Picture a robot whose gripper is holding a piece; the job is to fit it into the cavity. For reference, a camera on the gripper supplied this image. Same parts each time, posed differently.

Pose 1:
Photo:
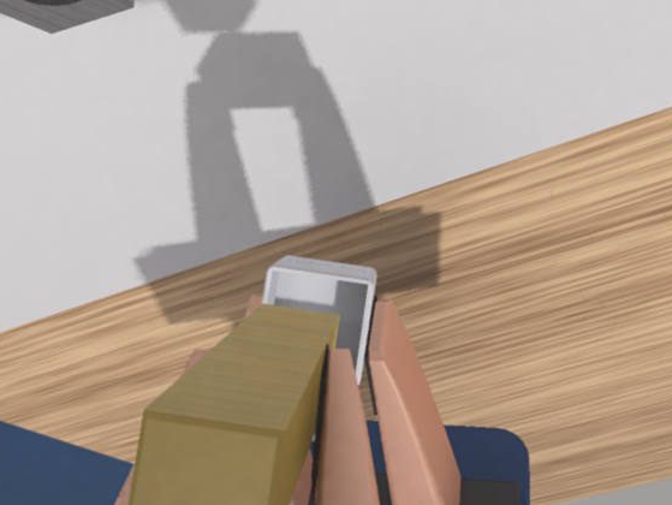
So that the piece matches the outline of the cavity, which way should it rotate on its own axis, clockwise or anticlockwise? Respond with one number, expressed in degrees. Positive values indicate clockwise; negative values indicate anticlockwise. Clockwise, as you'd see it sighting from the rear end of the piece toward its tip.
0
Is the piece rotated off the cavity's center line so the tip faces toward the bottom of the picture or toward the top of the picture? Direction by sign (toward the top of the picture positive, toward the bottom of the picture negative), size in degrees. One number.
0
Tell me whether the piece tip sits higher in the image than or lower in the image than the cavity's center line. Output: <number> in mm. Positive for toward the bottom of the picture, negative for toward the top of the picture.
1.1
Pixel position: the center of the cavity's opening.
(312, 326)
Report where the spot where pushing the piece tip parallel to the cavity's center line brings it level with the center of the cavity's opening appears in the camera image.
(306, 331)
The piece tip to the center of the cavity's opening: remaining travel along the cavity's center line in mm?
Unclear from nearly end-on: roughly 11 to 32 mm. A look from the side would settle it.

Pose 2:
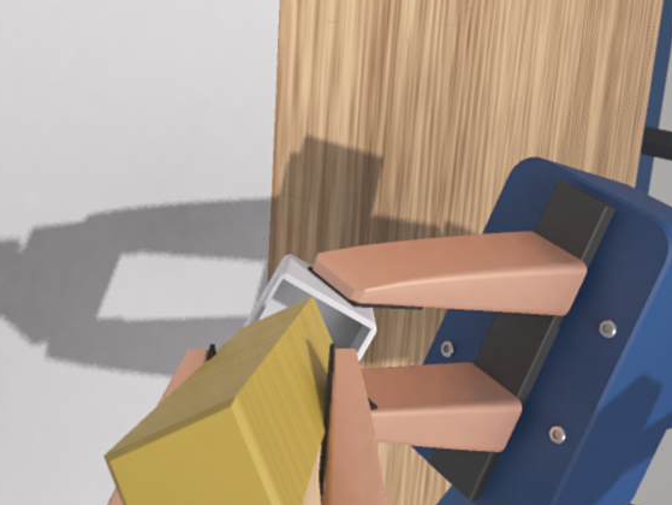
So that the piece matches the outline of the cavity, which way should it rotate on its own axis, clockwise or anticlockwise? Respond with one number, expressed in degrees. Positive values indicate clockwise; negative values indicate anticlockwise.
-36
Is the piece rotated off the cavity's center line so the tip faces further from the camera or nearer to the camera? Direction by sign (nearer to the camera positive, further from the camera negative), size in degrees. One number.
-4
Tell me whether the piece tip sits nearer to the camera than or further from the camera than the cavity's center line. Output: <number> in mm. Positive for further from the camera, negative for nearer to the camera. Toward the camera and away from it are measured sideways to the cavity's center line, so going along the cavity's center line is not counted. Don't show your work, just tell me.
-2.4
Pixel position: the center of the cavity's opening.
(301, 348)
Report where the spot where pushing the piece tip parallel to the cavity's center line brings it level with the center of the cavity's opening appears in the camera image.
(295, 336)
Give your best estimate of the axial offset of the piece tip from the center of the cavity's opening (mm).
9.0

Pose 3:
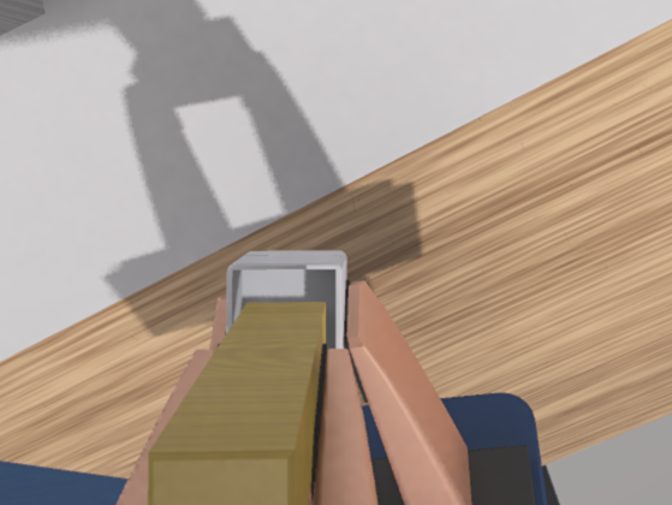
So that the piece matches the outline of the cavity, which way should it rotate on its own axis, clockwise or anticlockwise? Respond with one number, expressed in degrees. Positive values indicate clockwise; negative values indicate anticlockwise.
0
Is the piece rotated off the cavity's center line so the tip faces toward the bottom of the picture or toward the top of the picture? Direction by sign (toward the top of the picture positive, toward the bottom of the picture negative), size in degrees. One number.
2
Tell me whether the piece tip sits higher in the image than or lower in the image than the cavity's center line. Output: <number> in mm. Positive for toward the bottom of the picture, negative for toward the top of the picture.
2.4
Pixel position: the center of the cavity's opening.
(284, 322)
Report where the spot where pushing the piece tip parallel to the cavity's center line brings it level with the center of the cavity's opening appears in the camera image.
(290, 333)
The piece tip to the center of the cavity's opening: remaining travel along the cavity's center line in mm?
Unclear from nearly end-on: roughly 0 to 20 mm. A look from the side would settle it.

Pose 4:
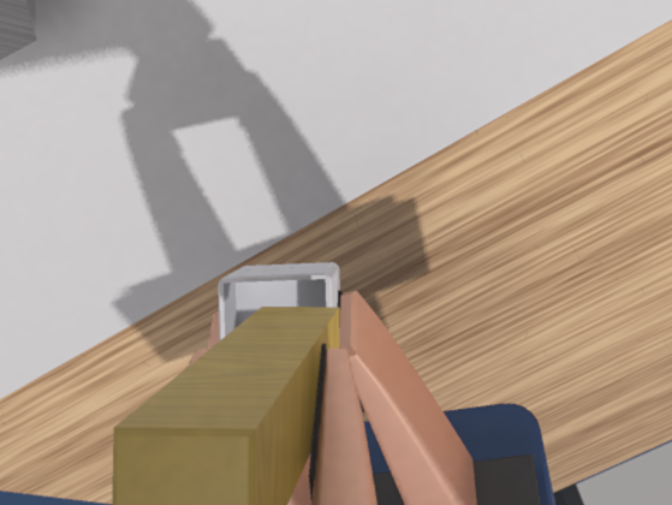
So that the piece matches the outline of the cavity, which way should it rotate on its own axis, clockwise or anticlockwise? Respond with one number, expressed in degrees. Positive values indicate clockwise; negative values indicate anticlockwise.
-2
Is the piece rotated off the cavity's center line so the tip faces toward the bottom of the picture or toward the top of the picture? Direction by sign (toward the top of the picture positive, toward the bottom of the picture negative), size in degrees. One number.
1
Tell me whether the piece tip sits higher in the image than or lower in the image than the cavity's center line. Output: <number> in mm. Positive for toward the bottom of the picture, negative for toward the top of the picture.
0.9
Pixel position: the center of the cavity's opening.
(275, 332)
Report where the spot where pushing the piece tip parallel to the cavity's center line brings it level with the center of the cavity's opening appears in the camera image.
(306, 337)
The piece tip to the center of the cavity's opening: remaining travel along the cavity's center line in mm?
Unclear from nearly end-on: roughly 2 to 22 mm. A look from the side would settle it.

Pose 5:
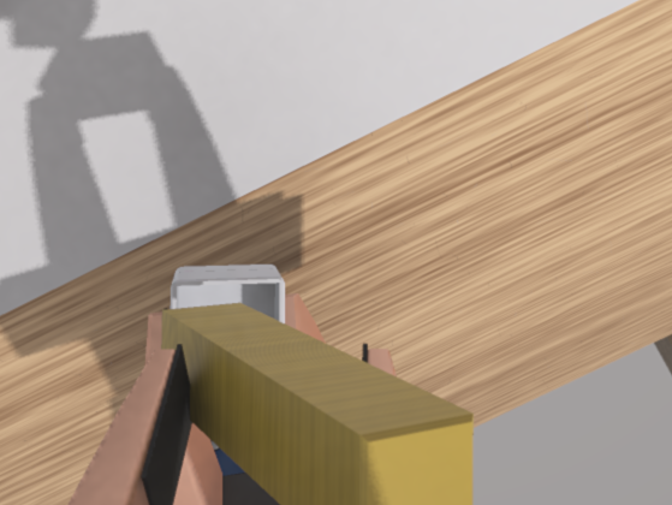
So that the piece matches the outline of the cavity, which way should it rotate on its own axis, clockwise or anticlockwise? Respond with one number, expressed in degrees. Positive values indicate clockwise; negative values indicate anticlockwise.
0
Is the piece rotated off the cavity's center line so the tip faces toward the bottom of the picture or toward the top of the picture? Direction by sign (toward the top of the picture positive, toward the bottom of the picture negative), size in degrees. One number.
2
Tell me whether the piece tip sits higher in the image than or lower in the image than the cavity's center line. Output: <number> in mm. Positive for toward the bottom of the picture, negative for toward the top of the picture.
-1.0
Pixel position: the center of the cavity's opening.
(228, 335)
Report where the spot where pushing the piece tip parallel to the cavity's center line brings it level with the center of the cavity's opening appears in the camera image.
(200, 332)
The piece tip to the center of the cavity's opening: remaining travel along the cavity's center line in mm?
Unclear from nearly end-on: roughly 7 to 27 mm. A look from the side would settle it.

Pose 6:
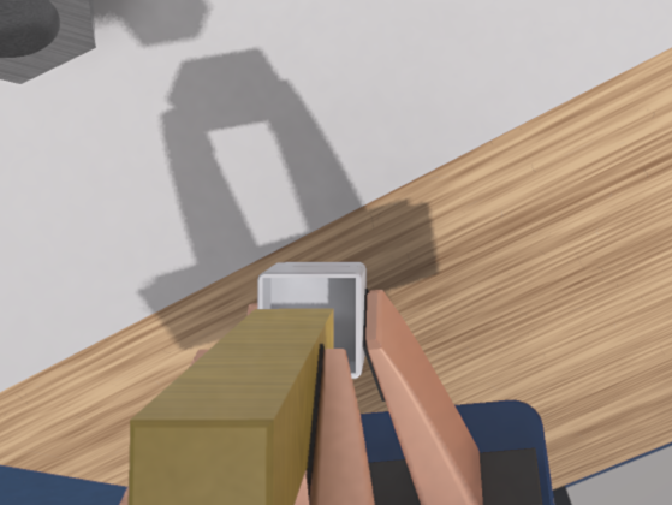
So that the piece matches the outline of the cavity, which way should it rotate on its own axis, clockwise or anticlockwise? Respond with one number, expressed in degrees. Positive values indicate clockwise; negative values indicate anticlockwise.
0
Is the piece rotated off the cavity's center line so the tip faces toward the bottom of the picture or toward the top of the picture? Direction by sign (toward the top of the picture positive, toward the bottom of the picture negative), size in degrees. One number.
0
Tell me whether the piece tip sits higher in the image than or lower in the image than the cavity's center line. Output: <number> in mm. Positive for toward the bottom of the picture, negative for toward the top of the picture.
0.0
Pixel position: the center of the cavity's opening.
(309, 325)
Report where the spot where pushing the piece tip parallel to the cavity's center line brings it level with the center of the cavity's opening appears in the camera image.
(309, 325)
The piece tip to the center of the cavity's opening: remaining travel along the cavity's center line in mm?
Unclear from nearly end-on: roughly 19 to 41 mm. A look from the side would settle it.

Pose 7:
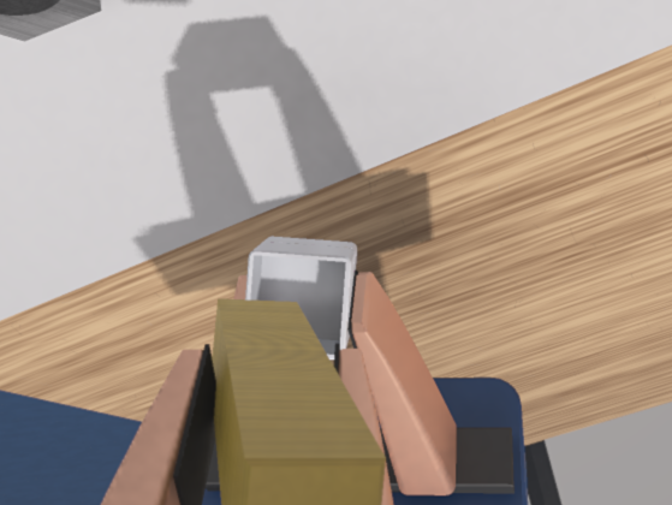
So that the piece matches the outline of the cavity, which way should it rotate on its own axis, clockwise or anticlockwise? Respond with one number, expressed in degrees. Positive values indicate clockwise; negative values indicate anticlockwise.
-1
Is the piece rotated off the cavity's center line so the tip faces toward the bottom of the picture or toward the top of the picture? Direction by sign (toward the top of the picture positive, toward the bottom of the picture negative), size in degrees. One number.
1
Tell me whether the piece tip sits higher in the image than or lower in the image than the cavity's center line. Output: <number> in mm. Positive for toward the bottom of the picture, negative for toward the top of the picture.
0.5
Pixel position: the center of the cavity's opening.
(296, 305)
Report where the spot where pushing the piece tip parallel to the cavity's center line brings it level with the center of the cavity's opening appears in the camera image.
(276, 306)
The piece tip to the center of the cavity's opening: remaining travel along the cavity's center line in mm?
Unclear from nearly end-on: roughly 22 to 43 mm. A look from the side would settle it.

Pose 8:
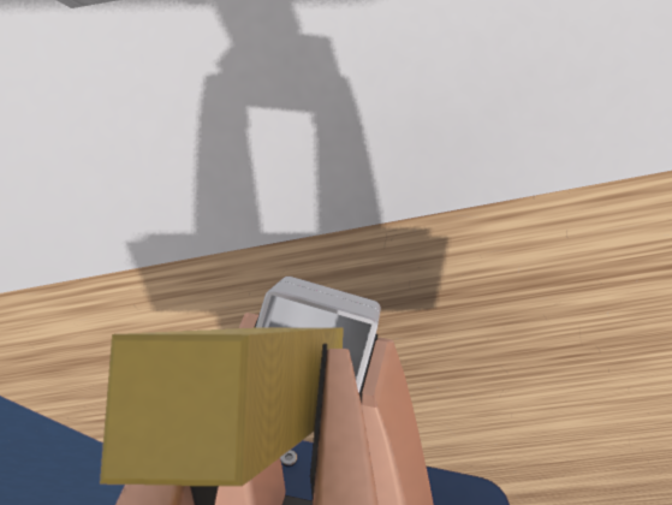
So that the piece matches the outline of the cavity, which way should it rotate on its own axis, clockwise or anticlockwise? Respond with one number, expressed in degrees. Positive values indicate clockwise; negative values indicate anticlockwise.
16
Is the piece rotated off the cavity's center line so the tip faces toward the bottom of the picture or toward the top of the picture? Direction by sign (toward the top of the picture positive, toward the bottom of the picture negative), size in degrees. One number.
-9
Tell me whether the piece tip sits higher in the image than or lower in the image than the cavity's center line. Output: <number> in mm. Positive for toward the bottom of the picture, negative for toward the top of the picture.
0.3
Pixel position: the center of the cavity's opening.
(306, 361)
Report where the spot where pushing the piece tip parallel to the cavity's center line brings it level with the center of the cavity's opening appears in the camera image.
(306, 362)
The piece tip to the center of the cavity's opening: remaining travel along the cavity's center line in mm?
Unclear from nearly end-on: roughly 0 to 18 mm. A look from the side would settle it.
